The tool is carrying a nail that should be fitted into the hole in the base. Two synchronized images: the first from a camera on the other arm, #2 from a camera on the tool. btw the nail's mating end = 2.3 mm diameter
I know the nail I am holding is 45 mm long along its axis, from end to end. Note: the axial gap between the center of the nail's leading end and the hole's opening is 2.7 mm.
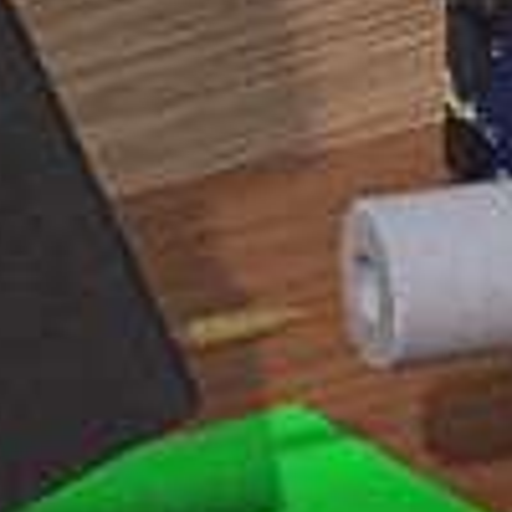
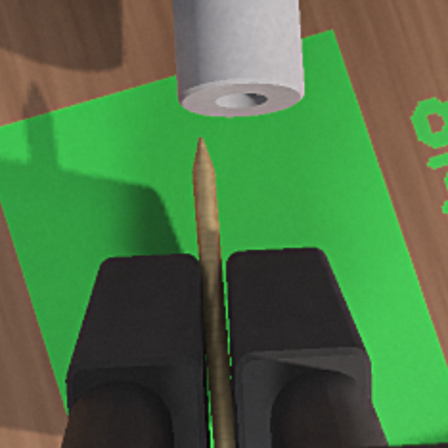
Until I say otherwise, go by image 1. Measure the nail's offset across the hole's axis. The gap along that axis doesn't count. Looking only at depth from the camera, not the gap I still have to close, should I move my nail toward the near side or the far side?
Toward the near side.
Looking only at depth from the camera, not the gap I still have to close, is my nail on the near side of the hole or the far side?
It's on the far side.
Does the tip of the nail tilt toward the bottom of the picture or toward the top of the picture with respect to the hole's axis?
up
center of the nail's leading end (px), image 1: [312, 311]
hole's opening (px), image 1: [366, 287]
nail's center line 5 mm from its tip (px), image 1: [246, 325]
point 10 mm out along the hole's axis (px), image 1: [231, 307]
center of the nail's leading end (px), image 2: [200, 137]
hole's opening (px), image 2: [241, 100]
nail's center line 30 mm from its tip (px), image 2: [224, 437]
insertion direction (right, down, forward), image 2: [-0.06, -0.99, 0.12]
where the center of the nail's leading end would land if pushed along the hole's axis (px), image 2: [199, 110]
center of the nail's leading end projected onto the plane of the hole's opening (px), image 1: [348, 306]
